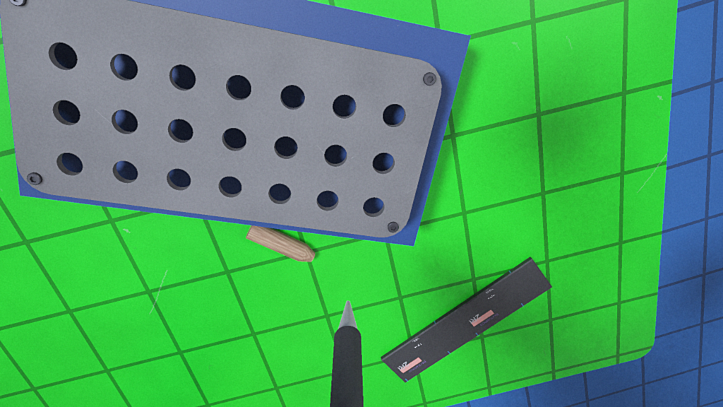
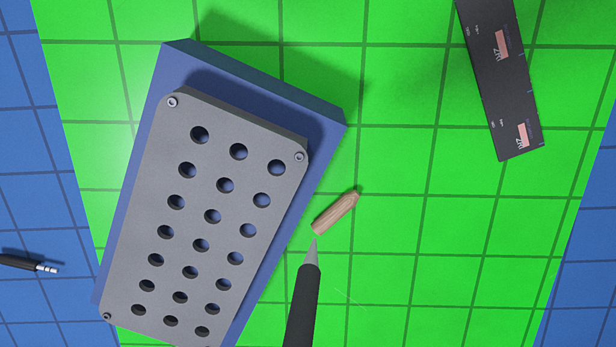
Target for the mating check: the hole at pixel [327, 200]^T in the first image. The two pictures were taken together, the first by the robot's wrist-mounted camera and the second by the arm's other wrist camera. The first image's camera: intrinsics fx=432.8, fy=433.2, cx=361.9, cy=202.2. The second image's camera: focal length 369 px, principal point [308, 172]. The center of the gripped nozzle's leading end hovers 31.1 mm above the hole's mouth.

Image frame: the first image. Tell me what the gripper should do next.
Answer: Tilt the gripped nozzle's back end 4° right and 5° to the far side, pivoting on its tip. Shift the gripped nozzle 4.1 mm left and 24.5 mm to the near side. Then slide it straight in.

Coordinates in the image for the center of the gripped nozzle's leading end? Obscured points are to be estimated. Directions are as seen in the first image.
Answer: [348, 302]

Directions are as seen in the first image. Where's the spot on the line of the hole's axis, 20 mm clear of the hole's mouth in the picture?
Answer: [329, 223]

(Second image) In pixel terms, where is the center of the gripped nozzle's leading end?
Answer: [314, 239]

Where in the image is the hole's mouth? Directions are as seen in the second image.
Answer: [261, 200]

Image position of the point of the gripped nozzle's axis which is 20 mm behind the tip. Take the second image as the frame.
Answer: [308, 274]

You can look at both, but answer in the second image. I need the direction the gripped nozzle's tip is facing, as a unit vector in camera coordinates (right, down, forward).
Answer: [0.11, -0.44, 0.89]

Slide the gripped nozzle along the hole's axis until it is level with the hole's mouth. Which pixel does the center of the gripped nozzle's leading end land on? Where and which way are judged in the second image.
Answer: [315, 201]

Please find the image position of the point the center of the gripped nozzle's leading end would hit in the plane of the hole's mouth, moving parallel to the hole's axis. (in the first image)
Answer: [343, 255]

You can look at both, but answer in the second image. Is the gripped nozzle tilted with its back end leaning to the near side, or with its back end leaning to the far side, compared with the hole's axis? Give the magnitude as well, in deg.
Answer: Far side, 4°

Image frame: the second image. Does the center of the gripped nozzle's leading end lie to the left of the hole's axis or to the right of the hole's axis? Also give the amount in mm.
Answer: Right, 24.6 mm
